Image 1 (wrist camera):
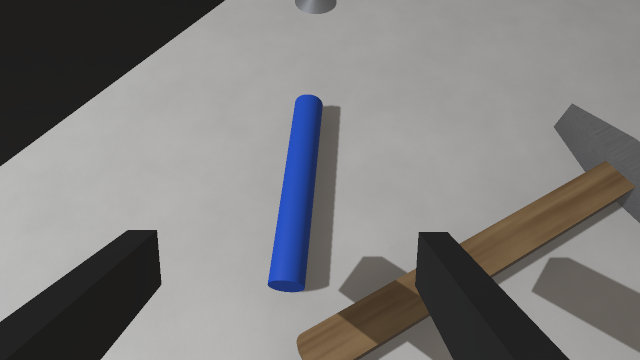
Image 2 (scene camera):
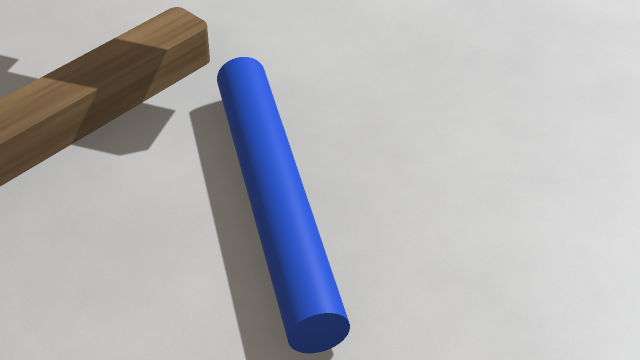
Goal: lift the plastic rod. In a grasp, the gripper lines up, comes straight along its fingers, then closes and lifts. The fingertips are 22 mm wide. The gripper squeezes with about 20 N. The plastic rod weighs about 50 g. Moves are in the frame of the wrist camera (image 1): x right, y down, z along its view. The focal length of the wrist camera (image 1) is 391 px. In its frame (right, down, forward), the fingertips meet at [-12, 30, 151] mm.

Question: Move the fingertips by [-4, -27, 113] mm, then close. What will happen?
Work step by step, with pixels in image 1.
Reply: Open fingertips: [222, 183] and [369, 184]
Their height above the table: 14 mm
Way in: clear.
The fingers overlap it by 22 mm from their tips.
Width at the pads: 21 mm
Once gripped, the pads press on it about 5° from head-on.
Weight: about 50 g
Center of mass: [299, 182]
The pads can hold that.
Answer: It's held firmly, and lifts cleanly.

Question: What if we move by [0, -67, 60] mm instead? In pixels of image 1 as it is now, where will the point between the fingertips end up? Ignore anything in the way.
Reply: [297, 112]

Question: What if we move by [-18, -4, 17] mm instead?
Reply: [249, 239]

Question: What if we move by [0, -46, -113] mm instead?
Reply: [196, 15]

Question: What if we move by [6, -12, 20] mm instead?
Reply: [306, 220]
